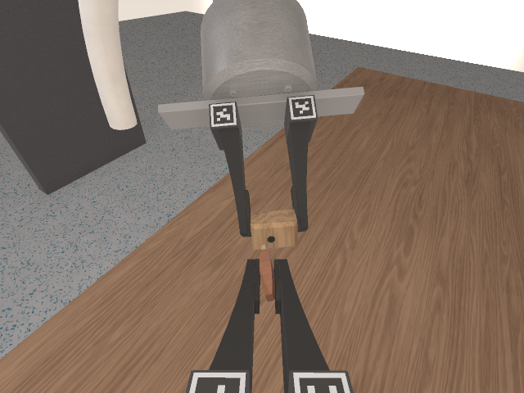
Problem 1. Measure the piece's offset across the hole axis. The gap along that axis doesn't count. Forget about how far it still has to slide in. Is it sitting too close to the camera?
No

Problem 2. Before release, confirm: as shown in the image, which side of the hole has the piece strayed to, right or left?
Left

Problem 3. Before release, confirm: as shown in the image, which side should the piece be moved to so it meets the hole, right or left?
Right

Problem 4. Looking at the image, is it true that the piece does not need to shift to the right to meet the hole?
No
